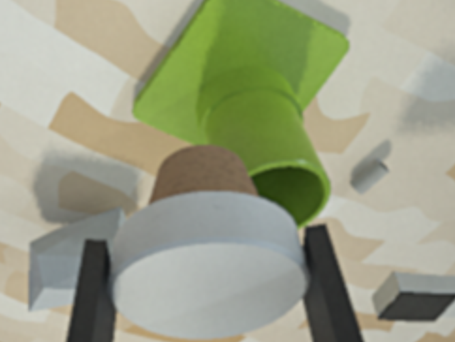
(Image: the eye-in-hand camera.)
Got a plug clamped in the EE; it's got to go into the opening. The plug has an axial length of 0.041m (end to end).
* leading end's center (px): (201, 176)
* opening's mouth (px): (276, 202)
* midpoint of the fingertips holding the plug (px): (207, 264)
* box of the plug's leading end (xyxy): [157, 144, 245, 204]
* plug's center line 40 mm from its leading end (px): (209, 293)
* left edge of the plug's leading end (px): (158, 182)
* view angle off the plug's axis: 43.0°
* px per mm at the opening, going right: 3.4
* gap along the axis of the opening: 7 mm
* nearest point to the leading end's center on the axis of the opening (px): (281, 217)
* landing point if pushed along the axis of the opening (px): (199, 160)
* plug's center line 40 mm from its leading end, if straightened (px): (219, 288)
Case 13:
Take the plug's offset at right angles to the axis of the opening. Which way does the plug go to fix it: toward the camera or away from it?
Away from the camera, 25 mm.
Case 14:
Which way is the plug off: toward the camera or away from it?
Toward the camera, 25 mm.
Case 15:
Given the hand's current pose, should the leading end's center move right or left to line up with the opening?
right
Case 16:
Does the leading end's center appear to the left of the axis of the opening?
yes
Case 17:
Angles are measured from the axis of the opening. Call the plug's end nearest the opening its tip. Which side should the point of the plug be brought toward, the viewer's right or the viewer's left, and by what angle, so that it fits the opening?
The viewer's left, 3.3°
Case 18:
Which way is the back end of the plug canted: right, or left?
It's canted left.
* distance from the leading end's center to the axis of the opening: 31 mm
